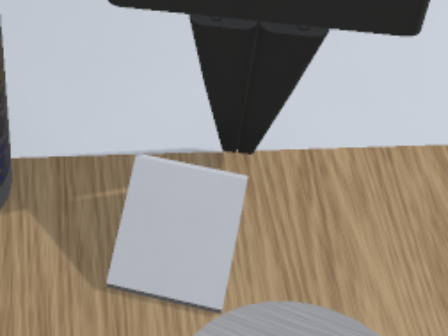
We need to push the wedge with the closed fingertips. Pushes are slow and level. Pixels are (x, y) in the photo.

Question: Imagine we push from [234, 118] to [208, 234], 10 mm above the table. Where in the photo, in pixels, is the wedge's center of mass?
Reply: [180, 223]

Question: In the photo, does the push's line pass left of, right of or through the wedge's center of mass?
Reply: Right of it

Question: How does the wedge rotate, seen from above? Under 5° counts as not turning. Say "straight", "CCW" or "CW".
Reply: CW
